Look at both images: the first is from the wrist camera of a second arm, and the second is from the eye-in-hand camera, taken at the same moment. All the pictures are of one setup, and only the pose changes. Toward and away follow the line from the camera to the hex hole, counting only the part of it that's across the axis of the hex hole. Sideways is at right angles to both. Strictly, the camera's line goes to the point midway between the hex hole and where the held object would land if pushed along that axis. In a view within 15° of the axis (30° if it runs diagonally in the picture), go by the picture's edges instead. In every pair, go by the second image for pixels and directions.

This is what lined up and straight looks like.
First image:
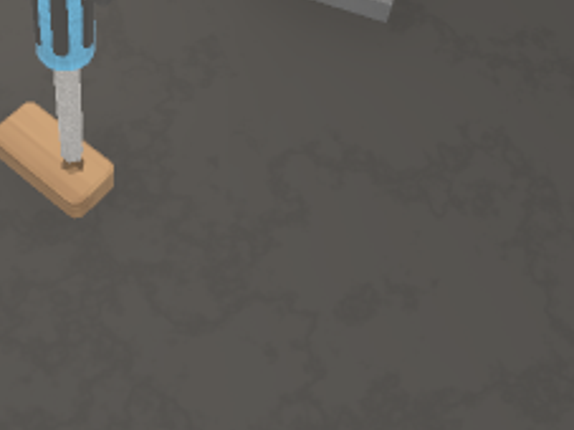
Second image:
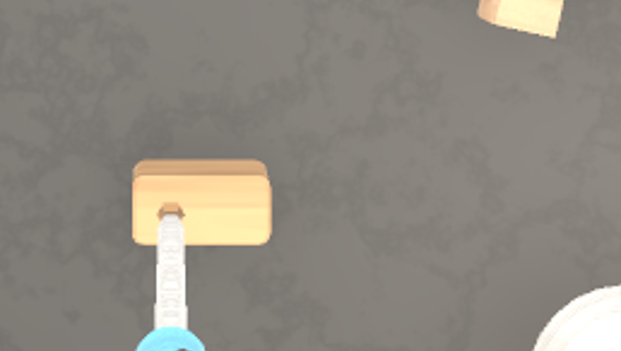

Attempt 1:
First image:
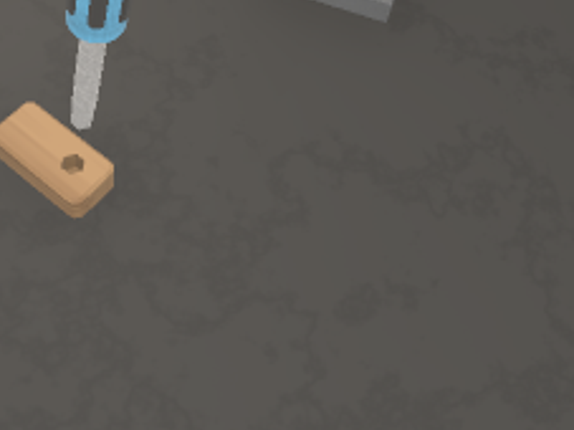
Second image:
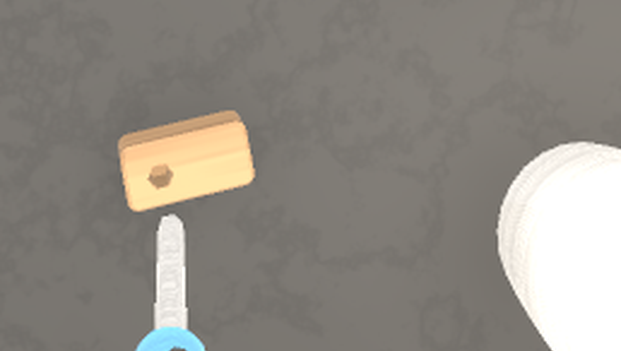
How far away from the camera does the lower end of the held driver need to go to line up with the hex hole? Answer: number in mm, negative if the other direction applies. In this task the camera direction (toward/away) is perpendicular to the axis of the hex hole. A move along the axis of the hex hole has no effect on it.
-4.3

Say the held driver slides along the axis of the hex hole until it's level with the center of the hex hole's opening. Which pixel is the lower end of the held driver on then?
(162,191)

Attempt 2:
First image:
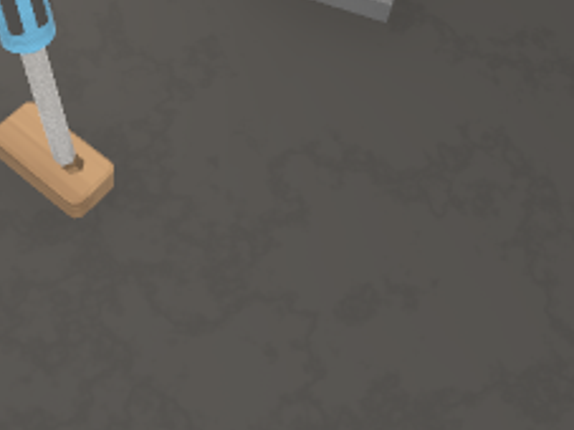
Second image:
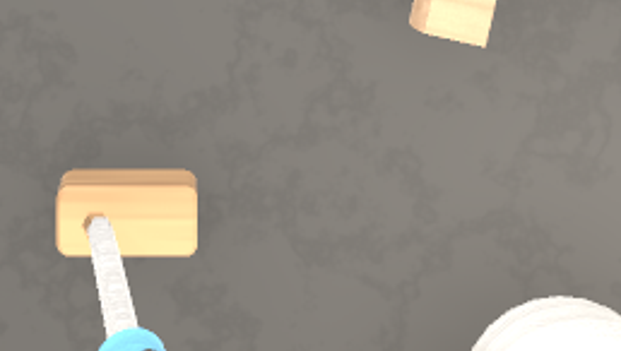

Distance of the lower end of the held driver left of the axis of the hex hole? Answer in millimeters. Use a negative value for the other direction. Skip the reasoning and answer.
-1.1

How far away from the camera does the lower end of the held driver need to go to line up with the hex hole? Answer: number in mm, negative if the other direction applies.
1.9

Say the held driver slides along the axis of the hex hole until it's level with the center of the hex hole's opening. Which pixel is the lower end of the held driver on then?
(101,219)

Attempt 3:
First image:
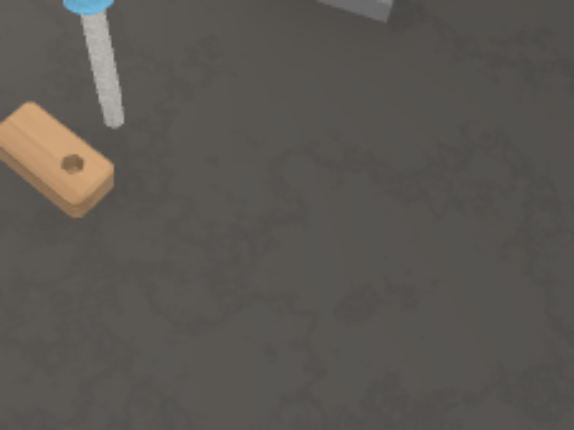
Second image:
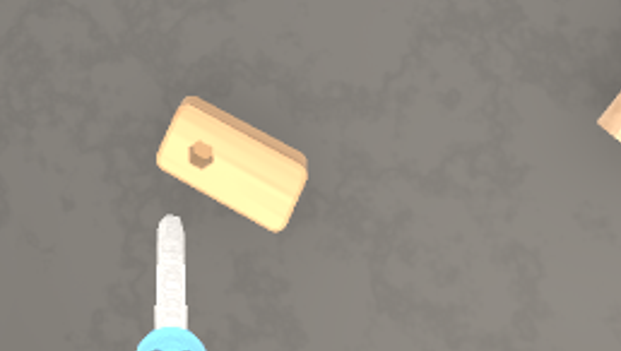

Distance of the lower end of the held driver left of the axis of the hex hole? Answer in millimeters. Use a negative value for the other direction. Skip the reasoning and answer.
0.1

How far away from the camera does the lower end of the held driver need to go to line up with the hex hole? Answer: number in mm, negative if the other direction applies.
-19.9

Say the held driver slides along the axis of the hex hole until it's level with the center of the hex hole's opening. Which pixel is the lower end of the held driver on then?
(171,224)

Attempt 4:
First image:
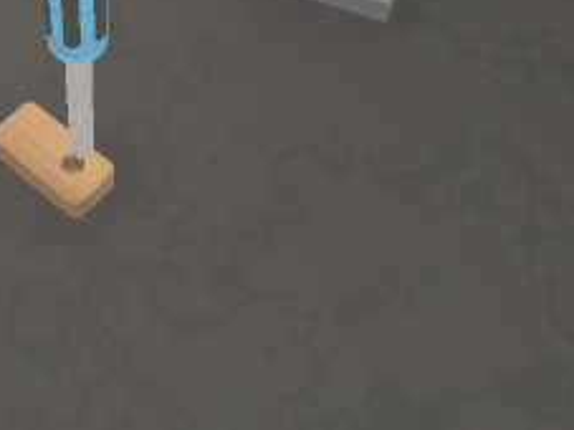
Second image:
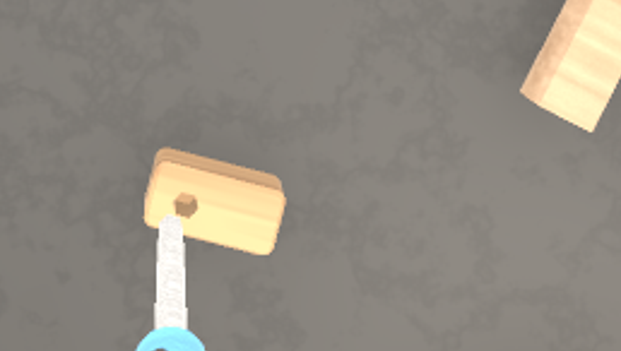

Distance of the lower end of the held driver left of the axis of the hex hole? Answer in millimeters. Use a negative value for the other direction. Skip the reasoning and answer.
4.1

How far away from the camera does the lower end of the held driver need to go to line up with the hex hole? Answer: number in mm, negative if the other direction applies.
1.0

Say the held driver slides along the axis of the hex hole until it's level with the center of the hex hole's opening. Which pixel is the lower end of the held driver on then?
(170,202)
